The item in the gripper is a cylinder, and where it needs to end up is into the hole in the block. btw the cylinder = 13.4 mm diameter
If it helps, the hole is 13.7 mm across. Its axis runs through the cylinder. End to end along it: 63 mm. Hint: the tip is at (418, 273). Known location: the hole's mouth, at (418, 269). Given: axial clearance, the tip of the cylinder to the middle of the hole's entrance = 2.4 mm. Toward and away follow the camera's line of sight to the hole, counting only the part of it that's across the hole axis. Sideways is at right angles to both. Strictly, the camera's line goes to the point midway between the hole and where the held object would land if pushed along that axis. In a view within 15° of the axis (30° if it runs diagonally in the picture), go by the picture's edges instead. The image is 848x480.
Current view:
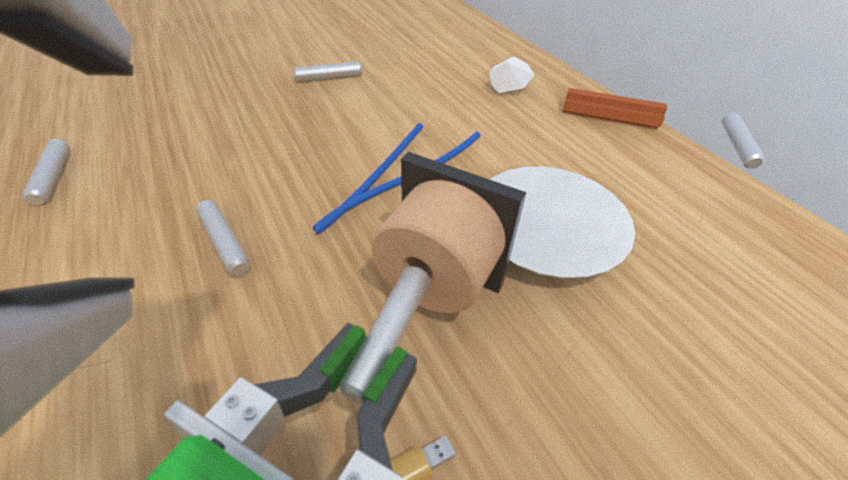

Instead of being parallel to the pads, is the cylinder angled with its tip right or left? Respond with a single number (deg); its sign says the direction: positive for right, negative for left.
-5.6
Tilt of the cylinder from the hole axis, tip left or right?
Left
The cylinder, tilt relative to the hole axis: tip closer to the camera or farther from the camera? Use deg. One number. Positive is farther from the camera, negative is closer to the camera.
-1.0
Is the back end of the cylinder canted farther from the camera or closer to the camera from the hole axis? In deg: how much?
Farther, 1.0°
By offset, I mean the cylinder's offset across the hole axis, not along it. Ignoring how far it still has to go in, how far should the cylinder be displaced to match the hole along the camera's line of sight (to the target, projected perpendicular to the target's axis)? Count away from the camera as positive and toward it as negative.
+1.5 mm
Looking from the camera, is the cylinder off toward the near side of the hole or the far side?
Near side
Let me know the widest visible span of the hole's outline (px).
29 px
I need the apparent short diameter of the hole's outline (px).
16 px
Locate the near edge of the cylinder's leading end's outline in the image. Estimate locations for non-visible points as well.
(421, 268)
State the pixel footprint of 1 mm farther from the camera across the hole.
1.2
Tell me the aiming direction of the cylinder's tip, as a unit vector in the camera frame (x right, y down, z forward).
[0.39, -0.70, 0.60]
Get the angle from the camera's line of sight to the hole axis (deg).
56.1°
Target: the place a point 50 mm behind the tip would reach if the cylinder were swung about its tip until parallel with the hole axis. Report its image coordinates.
(356, 359)
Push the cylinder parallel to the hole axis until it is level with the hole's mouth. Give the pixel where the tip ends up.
(420, 269)
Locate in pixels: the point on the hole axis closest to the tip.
(415, 273)
